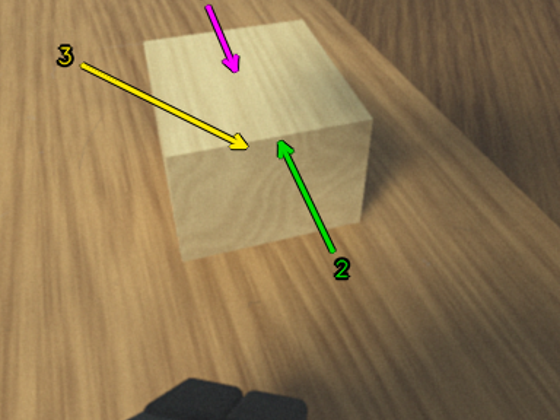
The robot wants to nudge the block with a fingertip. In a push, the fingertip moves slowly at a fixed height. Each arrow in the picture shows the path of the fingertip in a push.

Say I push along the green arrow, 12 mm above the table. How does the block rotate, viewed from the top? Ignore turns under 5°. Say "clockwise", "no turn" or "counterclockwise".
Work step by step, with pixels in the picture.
The push goes from (332, 250) to (280, 143).
In the picture, it goes mostly up.
The center of mass is at (248, 128). Projected to the push's height, it's at (249, 147).
The push's line passes right of the center of mass.
Pushing up, right of the center of mass, turns it counterclockwise.
Answer: counterclockwise
